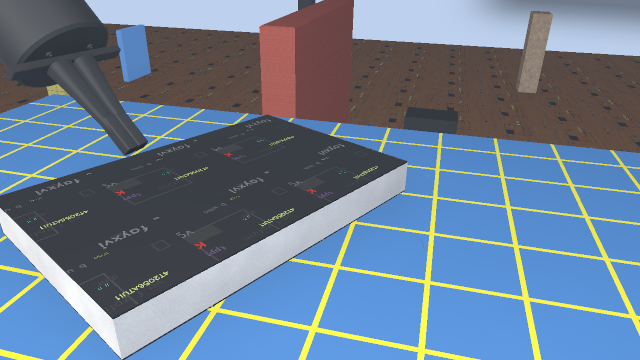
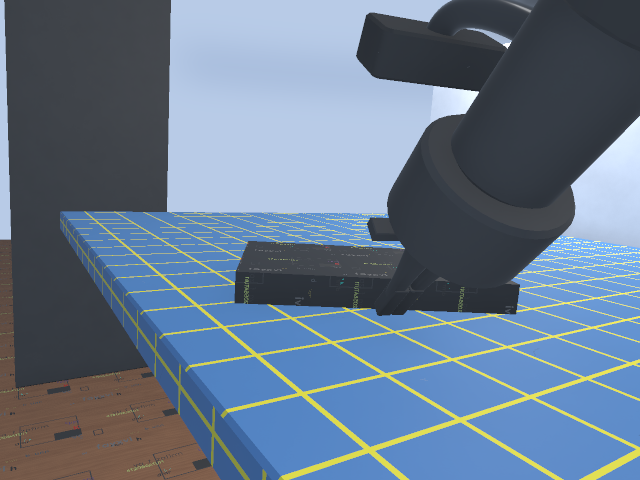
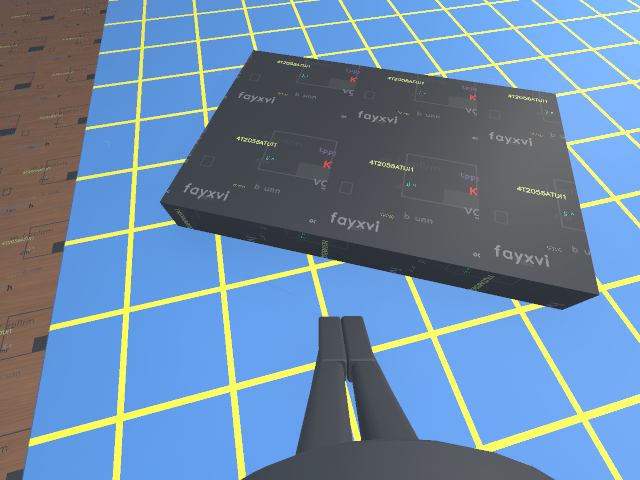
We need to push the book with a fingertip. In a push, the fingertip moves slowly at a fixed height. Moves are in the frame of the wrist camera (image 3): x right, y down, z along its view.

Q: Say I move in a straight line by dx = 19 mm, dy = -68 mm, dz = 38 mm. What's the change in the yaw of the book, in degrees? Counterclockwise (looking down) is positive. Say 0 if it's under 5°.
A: 0
